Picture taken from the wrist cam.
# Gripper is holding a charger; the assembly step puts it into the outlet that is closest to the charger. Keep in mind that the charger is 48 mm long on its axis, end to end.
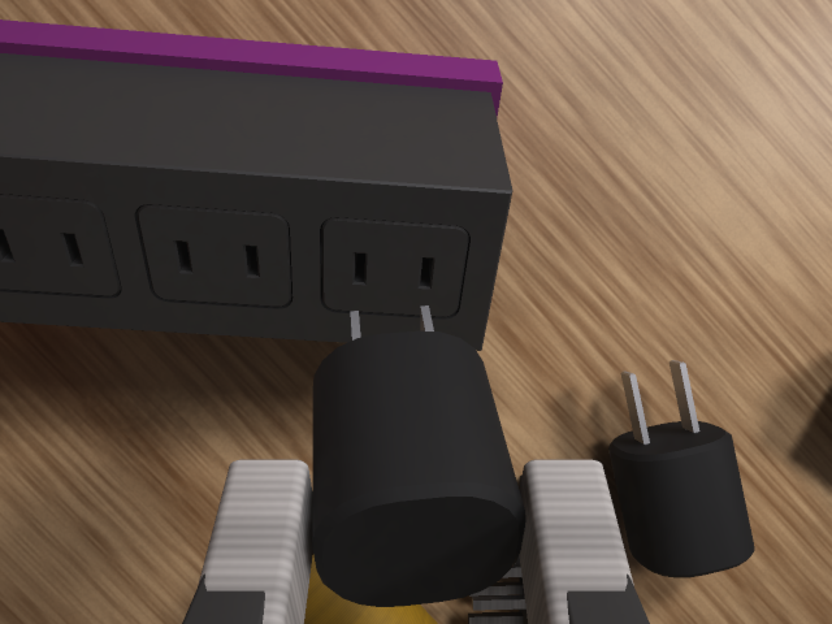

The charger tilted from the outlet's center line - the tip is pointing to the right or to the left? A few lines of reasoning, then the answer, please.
Tip at (389, 320)
30 mm back along its center line: (407, 448)
If it were straight, that would be at (384, 449)
The difference has a component of 23.4 px to the right
At about 6.68 px/mm, that's 23.4 / 6.68 = 3.5 mm
Its tail end leans asin(3.5 / 30) = 7° that way, so its tip points to the left
=> left
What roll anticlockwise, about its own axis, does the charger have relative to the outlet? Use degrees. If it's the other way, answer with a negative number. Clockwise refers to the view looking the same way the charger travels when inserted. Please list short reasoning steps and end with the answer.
Across its tip, its midline runs from (351, 323) to (428, 317)
Matched to the outlet, that would run from (351, 320) to (428, 319)
So it's rolled about 5° anticlockwise
=> +5
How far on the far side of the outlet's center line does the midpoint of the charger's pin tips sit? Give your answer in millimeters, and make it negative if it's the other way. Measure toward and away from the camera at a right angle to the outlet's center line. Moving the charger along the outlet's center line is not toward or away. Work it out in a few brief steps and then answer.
Tip at (389, 320), outlet at (392, 271)
Gap along the axis ≈ 9.4 mm
Pushed straight in, it lands at (391, 289)
Its miss has a component of 18.2 px further from the camera
Scale that way ≈ 4.17 px/mm
Offset = 18.2 / 4.17 = 4.4 mm
=> +4.4
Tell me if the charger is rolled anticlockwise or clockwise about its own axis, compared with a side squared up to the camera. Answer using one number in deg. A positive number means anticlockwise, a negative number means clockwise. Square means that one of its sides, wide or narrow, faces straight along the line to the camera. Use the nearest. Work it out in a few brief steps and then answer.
Across its tip, its midline runs from (351, 323) to (428, 317)
Square to the camera, that would run from (351, 325) to (428, 315)
So it's rolled about 4° clockwise
=> -4
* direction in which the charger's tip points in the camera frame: [-0.12, -0.63, 0.77]
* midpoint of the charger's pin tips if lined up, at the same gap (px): (391, 301)
